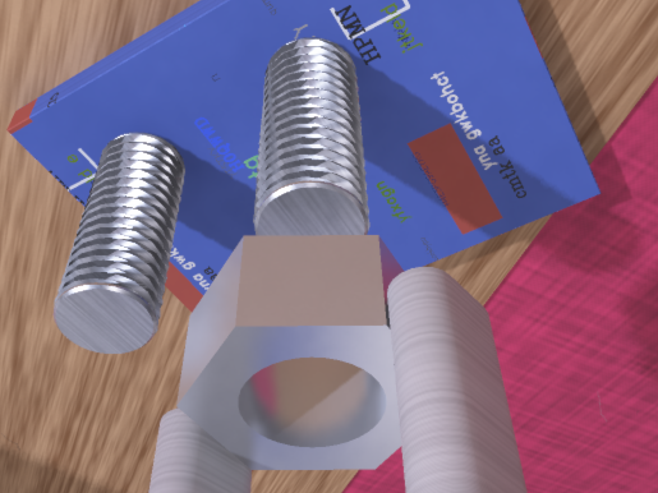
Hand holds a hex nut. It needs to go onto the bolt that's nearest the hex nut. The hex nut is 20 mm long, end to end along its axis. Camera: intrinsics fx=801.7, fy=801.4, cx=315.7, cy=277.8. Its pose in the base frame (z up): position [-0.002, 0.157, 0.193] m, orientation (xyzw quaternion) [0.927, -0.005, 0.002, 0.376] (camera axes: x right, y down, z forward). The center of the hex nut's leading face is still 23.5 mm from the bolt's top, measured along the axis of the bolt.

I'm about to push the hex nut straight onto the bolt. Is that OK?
Yes. It's lined up and straight, so guide it straight on.
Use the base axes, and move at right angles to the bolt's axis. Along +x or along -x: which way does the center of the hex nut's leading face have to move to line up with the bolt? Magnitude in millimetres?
0.1 mm -x
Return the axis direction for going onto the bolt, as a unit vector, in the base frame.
[0.00, 0.00, -1.00]
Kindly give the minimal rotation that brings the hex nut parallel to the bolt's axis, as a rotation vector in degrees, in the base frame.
[0, 0, 0]
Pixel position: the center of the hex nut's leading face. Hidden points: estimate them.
(312, 314)
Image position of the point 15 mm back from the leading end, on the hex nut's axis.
(312, 379)
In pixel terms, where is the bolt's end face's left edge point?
(257, 230)
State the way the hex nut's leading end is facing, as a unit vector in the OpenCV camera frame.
[0.00, -0.70, 0.72]
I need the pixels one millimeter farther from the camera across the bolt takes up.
3.7
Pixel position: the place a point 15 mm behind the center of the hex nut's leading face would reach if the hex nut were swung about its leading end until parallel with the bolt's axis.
(312, 379)
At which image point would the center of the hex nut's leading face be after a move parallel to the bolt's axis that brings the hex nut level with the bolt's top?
(311, 229)
